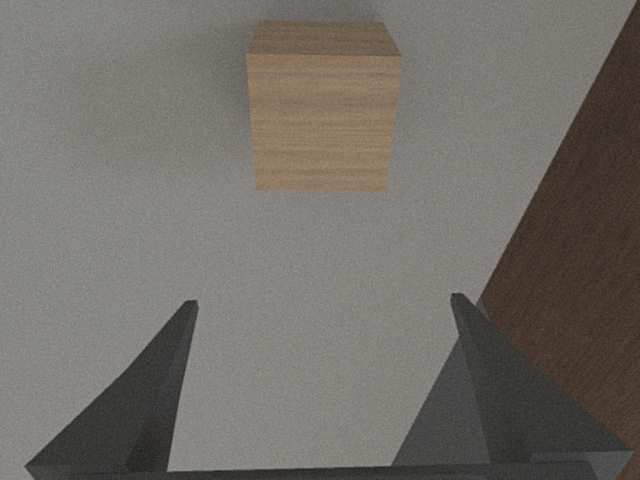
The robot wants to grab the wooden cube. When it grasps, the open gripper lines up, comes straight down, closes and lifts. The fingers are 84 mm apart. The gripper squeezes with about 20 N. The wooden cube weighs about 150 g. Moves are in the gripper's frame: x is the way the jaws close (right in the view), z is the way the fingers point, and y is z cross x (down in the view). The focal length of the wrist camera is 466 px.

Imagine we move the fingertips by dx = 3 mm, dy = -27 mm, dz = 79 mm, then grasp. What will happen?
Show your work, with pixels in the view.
Open fingertips: (229, 130) and (422, 125)
Their height above the table: 66 mm
Way in: clear.
Between the pads: nothing. They close 3 mm short of it.
Answer: The fingers miss it, and close on air.

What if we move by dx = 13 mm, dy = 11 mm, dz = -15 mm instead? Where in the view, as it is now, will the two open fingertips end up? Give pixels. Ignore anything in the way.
(235, 360) and (499, 353)

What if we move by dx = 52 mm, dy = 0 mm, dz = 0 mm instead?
(353, 299) and (606, 292)
